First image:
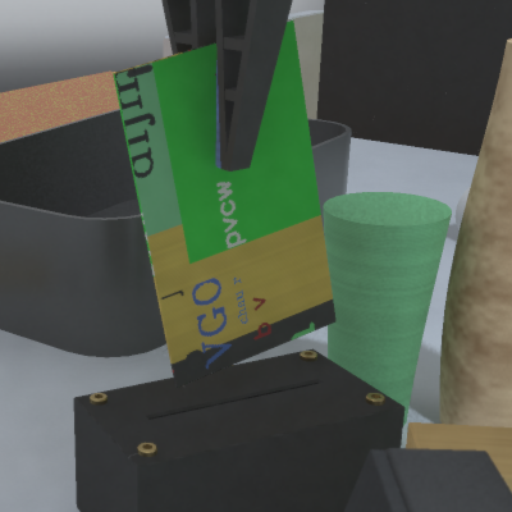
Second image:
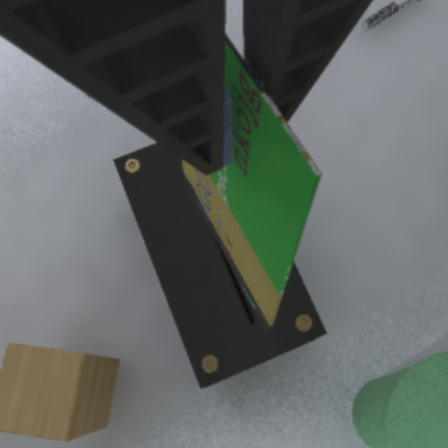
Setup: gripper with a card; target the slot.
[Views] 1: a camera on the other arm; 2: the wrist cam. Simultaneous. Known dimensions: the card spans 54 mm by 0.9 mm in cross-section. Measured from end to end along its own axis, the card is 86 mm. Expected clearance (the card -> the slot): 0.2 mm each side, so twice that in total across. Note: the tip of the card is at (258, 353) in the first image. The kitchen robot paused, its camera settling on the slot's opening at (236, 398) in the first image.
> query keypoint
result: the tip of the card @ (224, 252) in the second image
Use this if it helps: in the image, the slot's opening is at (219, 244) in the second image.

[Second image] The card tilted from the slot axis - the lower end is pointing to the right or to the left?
left
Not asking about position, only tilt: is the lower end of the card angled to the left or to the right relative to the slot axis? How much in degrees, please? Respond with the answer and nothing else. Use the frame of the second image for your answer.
left, 2°
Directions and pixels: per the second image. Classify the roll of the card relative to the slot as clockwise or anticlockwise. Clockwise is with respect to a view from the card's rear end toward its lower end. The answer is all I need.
anticlockwise
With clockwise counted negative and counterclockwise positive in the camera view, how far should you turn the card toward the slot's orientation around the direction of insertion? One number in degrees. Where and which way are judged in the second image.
-5°
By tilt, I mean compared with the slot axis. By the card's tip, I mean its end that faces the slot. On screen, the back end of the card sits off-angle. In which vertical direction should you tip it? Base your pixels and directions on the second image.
Down
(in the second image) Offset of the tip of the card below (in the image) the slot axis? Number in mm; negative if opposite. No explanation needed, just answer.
+5.7
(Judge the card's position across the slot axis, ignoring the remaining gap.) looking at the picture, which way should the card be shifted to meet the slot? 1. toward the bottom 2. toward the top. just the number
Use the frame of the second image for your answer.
2
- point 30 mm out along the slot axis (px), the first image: (240, 300)
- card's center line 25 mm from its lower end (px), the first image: (243, 270)
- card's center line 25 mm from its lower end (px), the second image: (226, 215)
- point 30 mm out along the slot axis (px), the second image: (215, 218)
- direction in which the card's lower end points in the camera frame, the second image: [-0.03, 0.47, 0.88]
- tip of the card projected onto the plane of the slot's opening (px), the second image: (225, 261)
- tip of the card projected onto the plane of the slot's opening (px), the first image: (256, 395)
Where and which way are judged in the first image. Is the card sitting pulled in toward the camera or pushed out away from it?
Pushed out away from the camera, 3.0 mm.
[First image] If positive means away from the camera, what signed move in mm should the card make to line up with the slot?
-3.0 mm
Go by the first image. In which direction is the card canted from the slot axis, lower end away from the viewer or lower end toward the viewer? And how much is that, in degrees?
toward, 1°
